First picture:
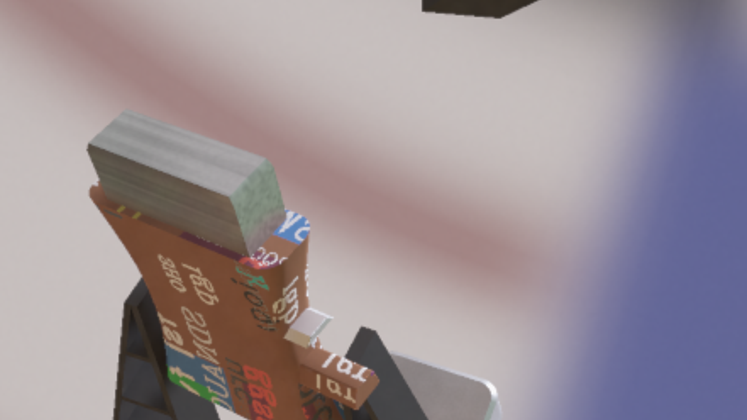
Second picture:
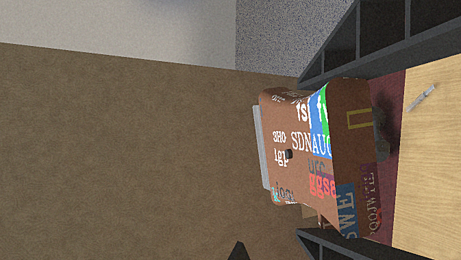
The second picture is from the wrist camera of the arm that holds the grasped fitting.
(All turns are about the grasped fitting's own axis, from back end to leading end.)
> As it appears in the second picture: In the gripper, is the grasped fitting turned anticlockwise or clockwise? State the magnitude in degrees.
Anticlockwise, 10.1°
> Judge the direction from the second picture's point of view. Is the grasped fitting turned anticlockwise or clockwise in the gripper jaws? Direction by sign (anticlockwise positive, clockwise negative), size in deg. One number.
10.1
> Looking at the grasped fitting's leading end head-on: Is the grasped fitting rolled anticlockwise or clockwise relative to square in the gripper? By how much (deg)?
Clockwise, 10.1°
